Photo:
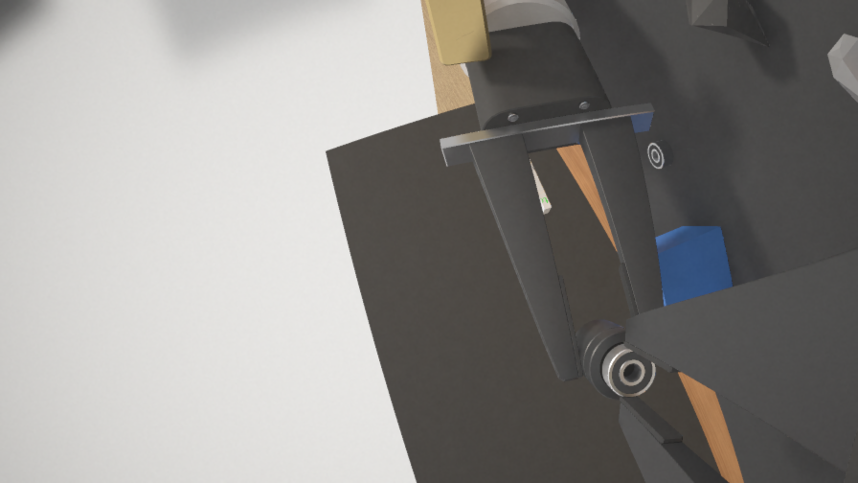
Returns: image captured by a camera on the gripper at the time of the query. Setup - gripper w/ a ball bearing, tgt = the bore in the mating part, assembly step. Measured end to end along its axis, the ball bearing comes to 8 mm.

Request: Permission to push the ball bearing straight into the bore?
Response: Yes. It's lined up and straight, so guide it straight in.
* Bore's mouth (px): [623, 366]
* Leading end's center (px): [625, 367]
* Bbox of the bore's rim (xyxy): [599, 342, 646, 390]
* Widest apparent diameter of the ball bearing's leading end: 49 px
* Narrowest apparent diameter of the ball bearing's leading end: 44 px
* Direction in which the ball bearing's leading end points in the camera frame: [0.13, 0.06, 0.99]
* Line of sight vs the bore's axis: 20.6°
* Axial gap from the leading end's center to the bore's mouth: 2.5 mm
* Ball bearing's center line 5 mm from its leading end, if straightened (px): [629, 370]
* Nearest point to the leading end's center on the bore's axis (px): [625, 367]
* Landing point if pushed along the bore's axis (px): [623, 366]
